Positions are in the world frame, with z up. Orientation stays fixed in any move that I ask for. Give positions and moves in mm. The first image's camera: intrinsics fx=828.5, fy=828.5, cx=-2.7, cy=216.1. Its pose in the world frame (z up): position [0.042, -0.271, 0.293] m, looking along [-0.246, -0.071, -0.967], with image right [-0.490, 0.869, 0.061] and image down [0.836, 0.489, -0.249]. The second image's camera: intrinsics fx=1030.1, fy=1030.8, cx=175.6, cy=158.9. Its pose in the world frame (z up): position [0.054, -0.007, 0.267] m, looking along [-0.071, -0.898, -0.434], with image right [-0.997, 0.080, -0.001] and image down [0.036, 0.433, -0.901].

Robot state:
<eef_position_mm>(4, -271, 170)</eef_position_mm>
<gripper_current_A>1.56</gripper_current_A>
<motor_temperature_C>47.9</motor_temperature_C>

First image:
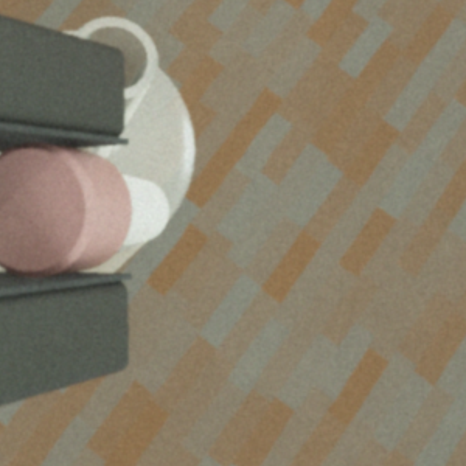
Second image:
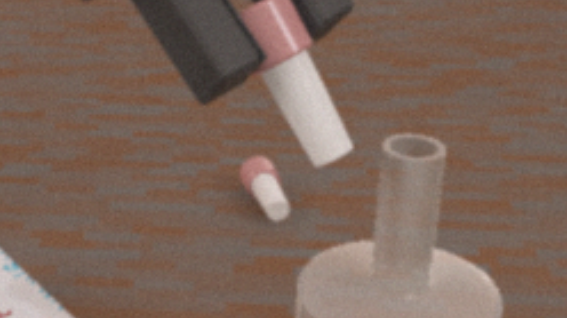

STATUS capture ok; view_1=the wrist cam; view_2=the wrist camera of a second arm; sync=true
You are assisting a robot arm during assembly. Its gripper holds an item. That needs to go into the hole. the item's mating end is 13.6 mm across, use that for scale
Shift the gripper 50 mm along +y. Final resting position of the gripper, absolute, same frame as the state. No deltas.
(4, -221, 170)
